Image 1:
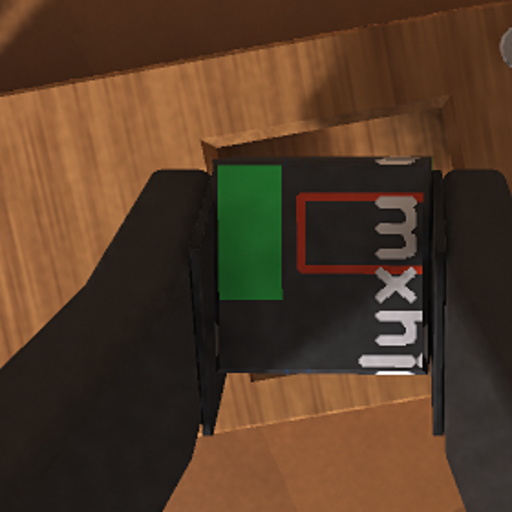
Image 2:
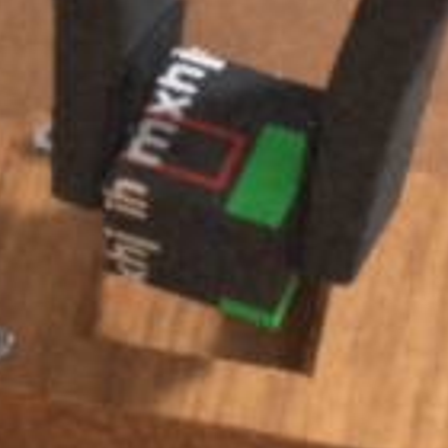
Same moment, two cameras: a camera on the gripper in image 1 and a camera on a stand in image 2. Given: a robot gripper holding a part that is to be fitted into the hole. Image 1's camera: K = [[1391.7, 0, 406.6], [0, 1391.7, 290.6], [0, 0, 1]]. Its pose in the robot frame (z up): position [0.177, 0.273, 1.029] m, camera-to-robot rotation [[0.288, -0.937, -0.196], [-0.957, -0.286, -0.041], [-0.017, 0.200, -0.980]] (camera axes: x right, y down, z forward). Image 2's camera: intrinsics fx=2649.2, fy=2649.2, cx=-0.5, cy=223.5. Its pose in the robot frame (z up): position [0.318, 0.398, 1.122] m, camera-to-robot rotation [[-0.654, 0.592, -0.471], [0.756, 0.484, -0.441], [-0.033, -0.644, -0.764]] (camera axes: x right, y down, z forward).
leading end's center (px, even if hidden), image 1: [337, 251]
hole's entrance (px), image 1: [349, 241]
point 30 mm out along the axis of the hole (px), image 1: [331, 291]
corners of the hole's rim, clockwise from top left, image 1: [214, 148], [441, 108], [480, 331], [260, 369]
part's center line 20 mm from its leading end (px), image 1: [320, 268]
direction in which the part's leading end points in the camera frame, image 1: [0.03, -0.11, 0.99]
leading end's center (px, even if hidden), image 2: [223, 234]
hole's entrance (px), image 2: [213, 263]
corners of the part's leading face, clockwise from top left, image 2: [176, 147], [330, 196], [272, 325], [113, 272]
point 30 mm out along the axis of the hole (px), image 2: [220, 99]
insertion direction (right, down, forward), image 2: [0.03, 0.64, 0.76]
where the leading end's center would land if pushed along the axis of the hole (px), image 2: [221, 265]
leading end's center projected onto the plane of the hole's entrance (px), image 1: [340, 242]
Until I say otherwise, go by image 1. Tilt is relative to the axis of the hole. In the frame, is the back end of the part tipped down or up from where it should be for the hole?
up
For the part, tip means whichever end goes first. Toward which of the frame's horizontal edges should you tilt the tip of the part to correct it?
Toward the top edge
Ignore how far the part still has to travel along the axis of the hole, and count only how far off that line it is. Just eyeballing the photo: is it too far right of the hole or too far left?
It's too far left.
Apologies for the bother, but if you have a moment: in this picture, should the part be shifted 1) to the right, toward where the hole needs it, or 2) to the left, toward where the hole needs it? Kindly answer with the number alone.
1
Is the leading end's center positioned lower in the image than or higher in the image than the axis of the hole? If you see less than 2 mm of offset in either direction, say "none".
none
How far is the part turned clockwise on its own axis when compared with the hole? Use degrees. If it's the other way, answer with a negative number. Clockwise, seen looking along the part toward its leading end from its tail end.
10
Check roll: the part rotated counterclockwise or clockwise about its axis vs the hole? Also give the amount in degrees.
clockwise, 10°
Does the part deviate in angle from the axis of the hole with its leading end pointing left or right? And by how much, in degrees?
right, 1°
